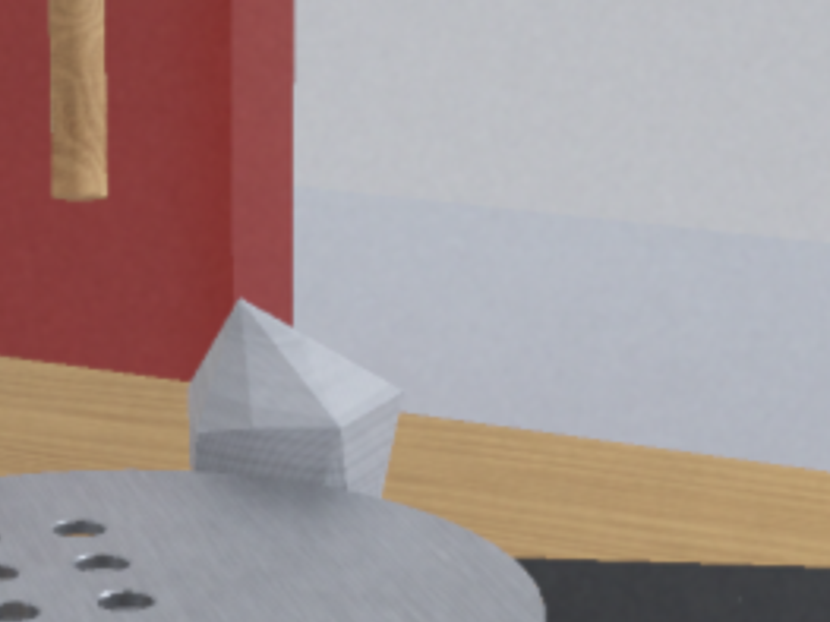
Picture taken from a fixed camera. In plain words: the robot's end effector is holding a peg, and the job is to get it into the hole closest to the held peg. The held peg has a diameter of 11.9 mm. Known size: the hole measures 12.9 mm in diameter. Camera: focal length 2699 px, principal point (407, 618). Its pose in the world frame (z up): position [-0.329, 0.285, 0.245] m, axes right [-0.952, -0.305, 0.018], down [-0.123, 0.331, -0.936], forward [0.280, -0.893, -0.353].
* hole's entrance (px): (101, 562)
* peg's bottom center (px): (79, 196)
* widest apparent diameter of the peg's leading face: 54 px
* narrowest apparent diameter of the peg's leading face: 7 px
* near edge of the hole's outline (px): (102, 572)
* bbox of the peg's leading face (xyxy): [52, 193, 106, 200]
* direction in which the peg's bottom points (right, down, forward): [0.01, 1.00, 0.04]

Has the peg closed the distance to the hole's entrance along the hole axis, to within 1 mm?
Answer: no
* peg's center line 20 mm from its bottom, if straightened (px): (77, 105)
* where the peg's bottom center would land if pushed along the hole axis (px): (89, 567)

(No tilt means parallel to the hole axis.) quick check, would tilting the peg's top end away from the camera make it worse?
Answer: yes

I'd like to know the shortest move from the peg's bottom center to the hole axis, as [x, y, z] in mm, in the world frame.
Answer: [-1.5, -3.9, 0.0]

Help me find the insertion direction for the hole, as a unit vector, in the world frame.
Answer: [0.00, 0.00, -1.00]

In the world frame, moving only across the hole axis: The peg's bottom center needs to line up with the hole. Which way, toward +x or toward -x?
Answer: -x

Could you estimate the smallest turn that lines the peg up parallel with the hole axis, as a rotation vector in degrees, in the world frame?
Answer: [-17, -7, 0]
